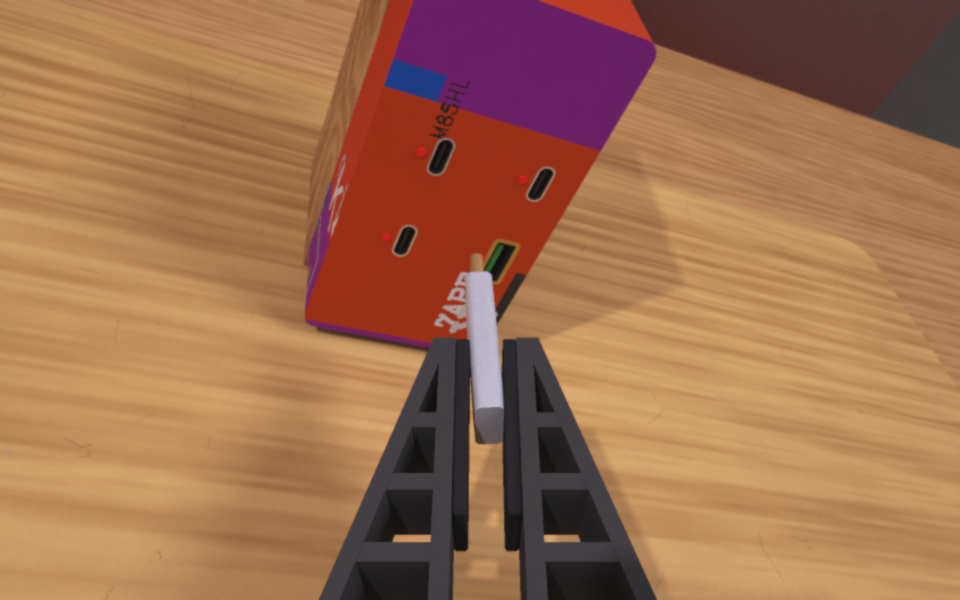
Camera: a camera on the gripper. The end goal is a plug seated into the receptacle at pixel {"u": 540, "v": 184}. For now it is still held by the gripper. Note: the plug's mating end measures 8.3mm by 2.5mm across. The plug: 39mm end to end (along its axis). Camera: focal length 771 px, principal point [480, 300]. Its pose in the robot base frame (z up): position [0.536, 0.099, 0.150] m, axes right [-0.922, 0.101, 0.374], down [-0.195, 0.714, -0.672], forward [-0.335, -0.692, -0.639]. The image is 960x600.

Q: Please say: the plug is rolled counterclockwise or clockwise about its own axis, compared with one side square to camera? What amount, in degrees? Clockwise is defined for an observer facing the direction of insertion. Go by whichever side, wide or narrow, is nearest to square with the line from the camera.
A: Clockwise, 3.2°
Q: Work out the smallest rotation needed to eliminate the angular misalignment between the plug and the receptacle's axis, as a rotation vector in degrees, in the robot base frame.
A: [3, 0, 1]
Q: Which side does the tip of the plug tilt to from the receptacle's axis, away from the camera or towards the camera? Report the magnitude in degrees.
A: Towards, 1.6°
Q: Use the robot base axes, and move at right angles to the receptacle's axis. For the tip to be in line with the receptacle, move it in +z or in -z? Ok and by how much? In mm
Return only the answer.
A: +z, 11 mm
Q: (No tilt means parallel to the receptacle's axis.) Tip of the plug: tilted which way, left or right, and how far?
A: 2.6° to the right
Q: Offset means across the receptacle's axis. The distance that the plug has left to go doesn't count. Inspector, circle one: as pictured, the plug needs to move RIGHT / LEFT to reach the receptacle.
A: Right
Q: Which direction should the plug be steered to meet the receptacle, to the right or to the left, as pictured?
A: It should be steered to the right.
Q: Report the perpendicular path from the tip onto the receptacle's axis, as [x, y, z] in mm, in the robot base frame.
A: [-12.9, 0.0, 11.3]
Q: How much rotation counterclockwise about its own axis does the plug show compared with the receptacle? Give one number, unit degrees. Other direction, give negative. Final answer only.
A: 22.1
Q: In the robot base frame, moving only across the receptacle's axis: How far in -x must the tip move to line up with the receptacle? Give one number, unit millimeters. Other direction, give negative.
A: 13
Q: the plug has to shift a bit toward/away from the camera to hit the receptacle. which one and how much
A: toward, 3 mm
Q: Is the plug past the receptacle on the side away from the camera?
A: Yes
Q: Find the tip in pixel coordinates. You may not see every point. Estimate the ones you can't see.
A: [476, 266]
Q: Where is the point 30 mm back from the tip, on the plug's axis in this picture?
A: [485, 383]
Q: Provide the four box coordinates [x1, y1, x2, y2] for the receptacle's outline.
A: [528, 168, 553, 200]
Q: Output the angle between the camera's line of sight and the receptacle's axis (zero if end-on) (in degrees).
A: 38.7°
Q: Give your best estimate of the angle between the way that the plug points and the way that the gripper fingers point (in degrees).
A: 3.6°
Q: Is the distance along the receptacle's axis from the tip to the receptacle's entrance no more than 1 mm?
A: No
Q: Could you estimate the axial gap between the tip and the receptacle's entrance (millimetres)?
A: 19 mm
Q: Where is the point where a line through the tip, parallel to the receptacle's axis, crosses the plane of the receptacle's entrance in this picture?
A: [468, 208]
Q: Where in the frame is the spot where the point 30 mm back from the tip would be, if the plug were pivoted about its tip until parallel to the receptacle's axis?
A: [492, 379]
